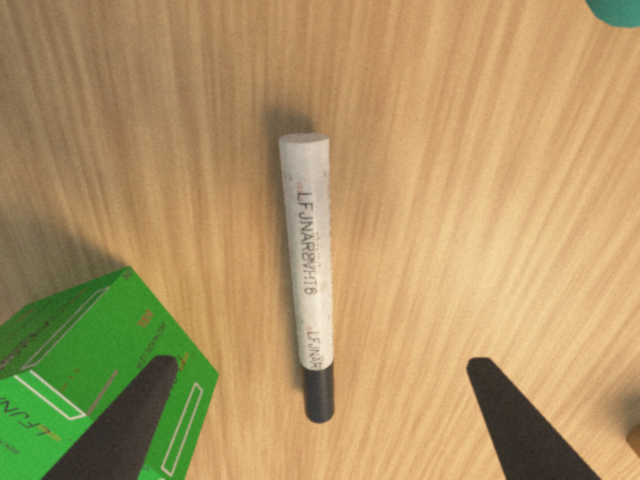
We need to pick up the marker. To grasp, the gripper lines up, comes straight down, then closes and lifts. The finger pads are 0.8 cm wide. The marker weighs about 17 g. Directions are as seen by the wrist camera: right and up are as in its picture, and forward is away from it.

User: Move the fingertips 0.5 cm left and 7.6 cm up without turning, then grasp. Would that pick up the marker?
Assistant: No
